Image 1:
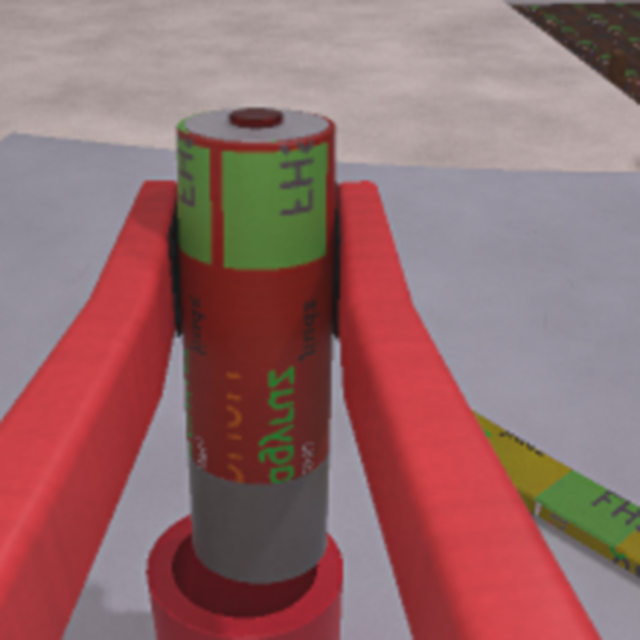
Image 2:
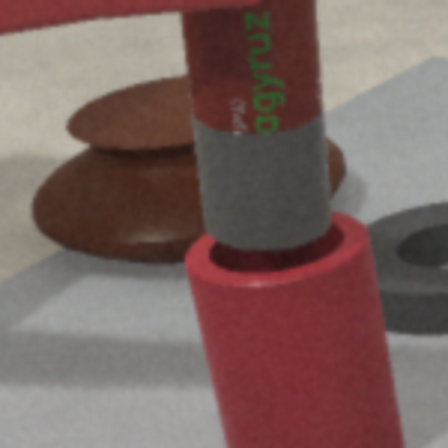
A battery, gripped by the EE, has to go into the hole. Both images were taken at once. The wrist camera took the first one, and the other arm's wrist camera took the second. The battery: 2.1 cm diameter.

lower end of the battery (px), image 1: (259, 542)
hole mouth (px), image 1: (244, 564)
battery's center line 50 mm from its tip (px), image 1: (257, 263)
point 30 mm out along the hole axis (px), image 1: (239, 431)
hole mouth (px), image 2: (276, 244)
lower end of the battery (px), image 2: (268, 224)
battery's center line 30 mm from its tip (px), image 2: (251, 46)
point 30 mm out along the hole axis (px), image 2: (241, 68)
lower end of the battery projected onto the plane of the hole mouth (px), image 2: (274, 251)
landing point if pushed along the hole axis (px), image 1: (260, 561)
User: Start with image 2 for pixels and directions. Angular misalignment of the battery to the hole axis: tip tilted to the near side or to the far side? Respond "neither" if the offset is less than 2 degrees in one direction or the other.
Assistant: far side
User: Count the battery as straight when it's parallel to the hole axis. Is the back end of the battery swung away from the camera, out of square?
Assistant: No
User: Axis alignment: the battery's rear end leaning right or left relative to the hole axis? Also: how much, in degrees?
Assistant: right, 5.4 degrees
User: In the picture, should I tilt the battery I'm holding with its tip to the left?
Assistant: No
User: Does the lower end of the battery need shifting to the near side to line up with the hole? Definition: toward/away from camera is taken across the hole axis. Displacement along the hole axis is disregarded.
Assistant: no
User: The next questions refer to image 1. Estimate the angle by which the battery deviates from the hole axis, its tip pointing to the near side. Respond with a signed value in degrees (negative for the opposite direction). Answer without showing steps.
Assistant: 6.8
